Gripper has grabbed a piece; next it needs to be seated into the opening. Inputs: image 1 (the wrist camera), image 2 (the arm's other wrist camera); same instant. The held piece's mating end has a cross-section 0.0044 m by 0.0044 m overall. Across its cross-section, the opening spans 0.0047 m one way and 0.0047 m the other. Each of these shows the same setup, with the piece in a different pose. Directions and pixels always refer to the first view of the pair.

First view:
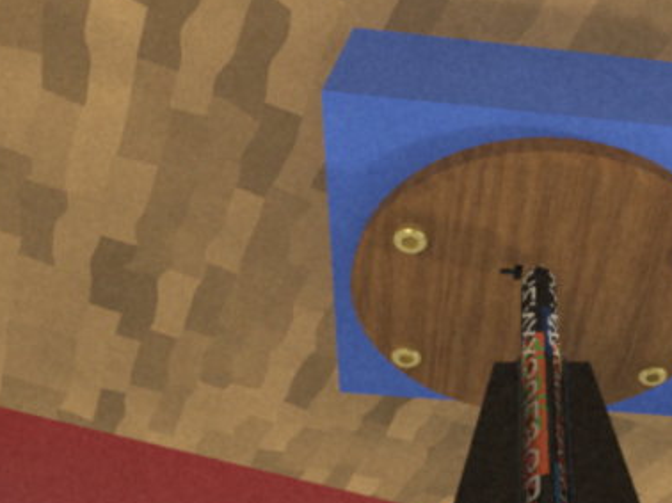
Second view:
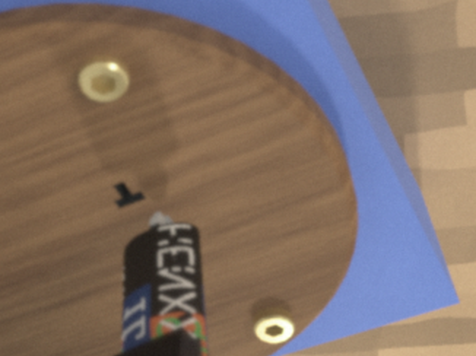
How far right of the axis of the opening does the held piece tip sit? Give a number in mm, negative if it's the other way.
6
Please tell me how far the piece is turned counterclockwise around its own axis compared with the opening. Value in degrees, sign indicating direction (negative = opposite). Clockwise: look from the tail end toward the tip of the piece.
2.4
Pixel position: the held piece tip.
[537, 268]
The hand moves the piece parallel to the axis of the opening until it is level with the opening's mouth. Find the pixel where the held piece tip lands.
[537, 262]

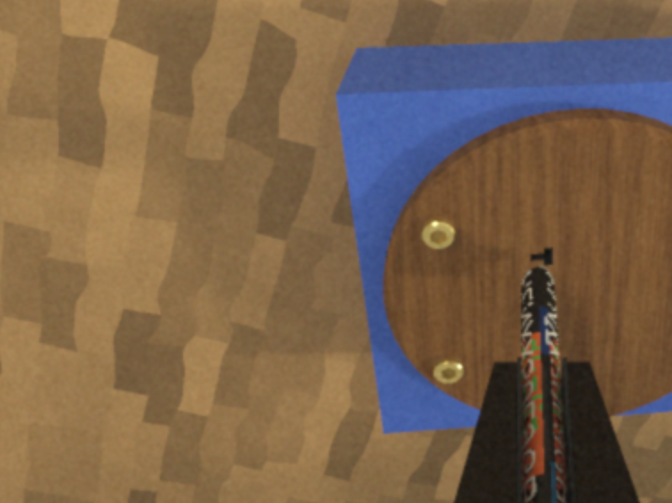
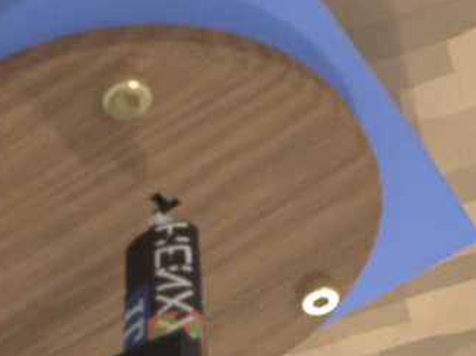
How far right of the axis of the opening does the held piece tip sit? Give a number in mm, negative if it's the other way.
-1
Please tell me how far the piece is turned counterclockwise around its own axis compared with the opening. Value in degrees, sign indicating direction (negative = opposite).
1.2
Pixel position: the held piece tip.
[537, 268]
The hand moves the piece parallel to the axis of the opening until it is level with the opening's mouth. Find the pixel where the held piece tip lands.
[535, 257]
